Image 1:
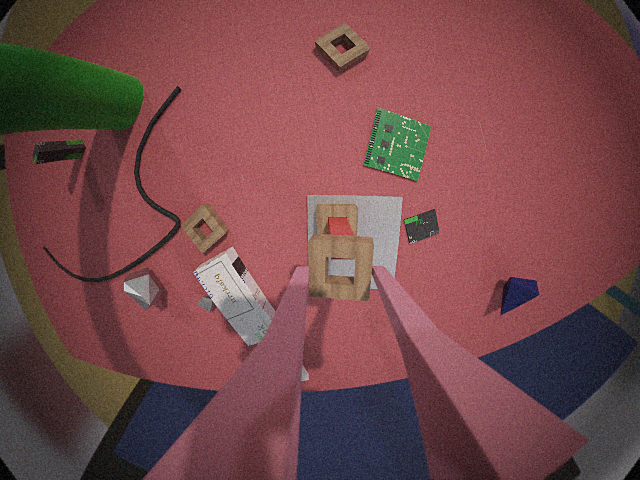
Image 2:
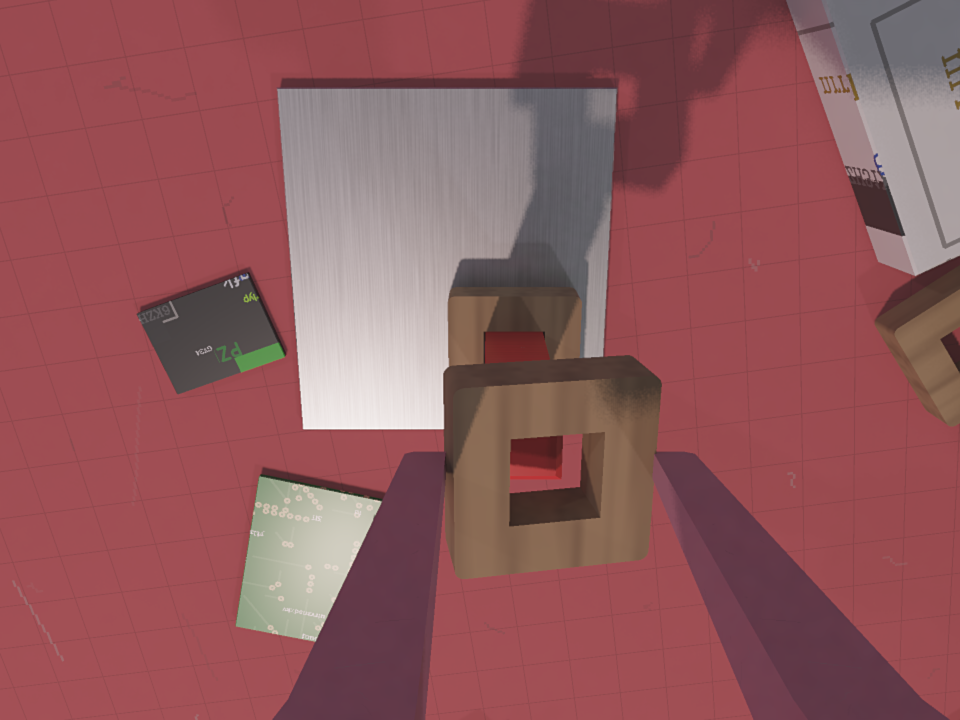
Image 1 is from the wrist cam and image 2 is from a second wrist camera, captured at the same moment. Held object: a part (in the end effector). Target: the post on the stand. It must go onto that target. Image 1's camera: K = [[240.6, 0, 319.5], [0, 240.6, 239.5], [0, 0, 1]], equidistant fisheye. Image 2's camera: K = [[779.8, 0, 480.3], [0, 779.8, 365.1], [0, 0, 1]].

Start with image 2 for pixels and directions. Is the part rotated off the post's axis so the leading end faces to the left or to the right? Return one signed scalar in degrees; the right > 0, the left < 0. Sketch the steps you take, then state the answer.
Leading end at (539, 450)
10 mm back along its center line: (555, 477)
If it were straight, that would be at (543, 477)
The difference has a component of 11.5 px to the right
At about 6.31 px/mm, that's 11.5 / 6.31 = 1.8 mm
Its back end leans asin(1.8 / 10) = 10° that way, so its leading end points to the left
Answer: -10
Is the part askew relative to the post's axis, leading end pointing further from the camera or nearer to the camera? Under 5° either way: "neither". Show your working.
Leading end at (539, 450)
10 mm back along its center line: (555, 477)
If it were straight, that would be at (543, 477)
The difference has a component of 2.3 px further from the camera
At about 5.69 px/mm, that's 2.3 / 5.69 = 0.4 mm
Its back end leans asin(0.4 / 10) = 2° that way, so its leading end points nearer to the camera
Answer: neither
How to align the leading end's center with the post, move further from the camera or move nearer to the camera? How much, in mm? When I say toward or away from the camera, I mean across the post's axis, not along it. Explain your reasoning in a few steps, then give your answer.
Image 2: leading end at (539, 450), post at (525, 447)
Image 1: leading end at (341, 263), post at (343, 249)
Let g be the gap along the axis, d the offset away from image 2's camera, and s the offset to the right in image 2
s ≈ 2.3 mm
In image 2 it looks 0.8 mm out along the axis: 0.41 g + 0.91 d - 0.02 s = 0.8
In image 1 it looks 7.4 mm out along the axis: 0.36 g - 0.93 d - 0.11 s = 7.4
Solving: g = 10.9 mm, d = -4.0 mm
Answer: Further, 4.0 mm
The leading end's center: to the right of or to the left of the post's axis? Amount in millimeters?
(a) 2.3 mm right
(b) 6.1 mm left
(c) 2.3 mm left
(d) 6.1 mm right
a
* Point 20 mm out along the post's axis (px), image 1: (346, 262)
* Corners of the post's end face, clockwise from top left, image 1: (333, 239), (353, 239), (352, 258), (333, 258)
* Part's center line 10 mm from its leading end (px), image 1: (339, 271)
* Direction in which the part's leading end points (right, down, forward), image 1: [0.19, -0.30, 0.94]
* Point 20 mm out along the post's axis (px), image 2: (532, 498)
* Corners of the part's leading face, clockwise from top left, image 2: (442, 365), (636, 353), (624, 526), (445, 544)
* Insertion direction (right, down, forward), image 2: [0.00, -0.31, 0.95]
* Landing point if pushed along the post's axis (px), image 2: (534, 426)
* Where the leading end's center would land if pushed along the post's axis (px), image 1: (340, 256)
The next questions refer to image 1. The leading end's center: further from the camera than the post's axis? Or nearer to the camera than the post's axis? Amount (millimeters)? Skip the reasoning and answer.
Further, 3.8 mm
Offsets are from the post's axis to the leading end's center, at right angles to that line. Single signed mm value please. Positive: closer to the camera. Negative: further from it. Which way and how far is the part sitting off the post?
-3.8
